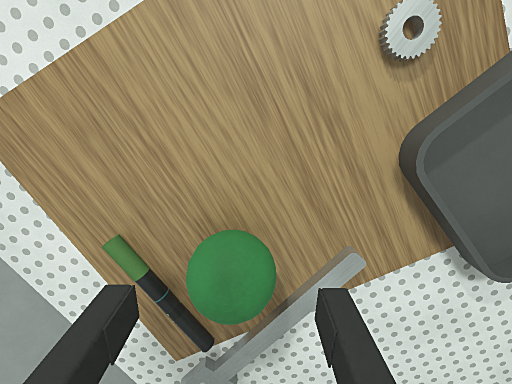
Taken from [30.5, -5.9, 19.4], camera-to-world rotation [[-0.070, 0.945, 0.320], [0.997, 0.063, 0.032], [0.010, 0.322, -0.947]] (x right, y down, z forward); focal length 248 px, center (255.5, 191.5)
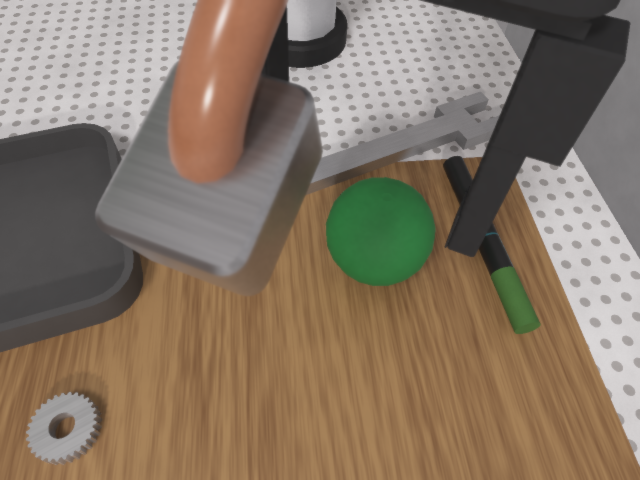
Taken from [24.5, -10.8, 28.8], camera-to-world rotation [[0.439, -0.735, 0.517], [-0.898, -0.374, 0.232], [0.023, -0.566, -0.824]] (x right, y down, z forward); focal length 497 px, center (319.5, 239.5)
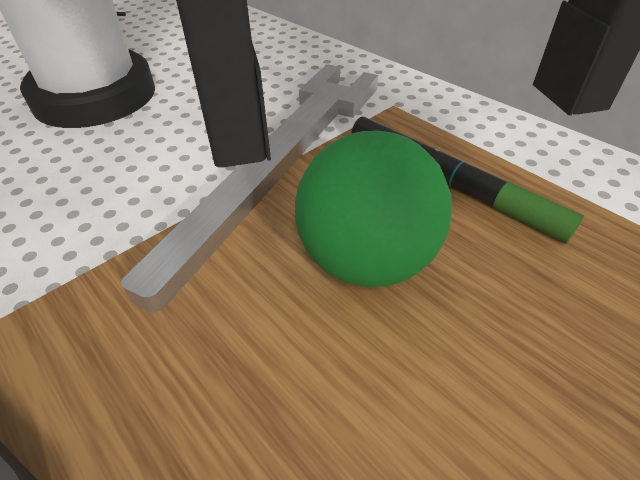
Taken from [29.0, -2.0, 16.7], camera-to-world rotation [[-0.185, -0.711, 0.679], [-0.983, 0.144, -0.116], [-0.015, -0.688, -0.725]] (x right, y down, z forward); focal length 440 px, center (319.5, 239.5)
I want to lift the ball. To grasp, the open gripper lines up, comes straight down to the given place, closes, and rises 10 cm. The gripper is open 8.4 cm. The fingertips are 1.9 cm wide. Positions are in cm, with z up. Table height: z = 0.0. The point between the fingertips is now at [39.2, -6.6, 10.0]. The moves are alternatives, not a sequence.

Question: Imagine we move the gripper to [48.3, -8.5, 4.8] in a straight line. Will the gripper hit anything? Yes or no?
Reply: No

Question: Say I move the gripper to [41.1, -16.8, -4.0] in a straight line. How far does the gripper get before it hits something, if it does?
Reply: About 5.5 cm

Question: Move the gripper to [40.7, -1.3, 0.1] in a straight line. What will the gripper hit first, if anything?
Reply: The ball

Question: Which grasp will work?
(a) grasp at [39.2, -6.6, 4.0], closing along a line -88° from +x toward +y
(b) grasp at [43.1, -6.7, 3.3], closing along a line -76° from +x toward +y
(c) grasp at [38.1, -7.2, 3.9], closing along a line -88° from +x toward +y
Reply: (b)

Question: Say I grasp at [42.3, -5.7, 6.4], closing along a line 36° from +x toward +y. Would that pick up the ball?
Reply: No.

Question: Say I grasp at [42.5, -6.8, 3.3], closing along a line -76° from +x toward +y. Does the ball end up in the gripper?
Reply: Yes

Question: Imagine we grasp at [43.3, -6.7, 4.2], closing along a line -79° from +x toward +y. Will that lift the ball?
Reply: Yes.

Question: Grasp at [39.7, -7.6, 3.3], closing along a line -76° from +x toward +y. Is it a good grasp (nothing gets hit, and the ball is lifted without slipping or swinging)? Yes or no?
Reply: No

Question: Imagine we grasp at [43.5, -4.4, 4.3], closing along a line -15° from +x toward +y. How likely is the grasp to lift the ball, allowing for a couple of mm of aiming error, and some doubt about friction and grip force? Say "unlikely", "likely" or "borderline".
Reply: borderline

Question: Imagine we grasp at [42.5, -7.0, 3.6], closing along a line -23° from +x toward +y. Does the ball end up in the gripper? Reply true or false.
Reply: true

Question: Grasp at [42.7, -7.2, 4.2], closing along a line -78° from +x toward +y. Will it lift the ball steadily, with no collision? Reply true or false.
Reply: true

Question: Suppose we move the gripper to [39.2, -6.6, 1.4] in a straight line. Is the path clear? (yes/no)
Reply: yes
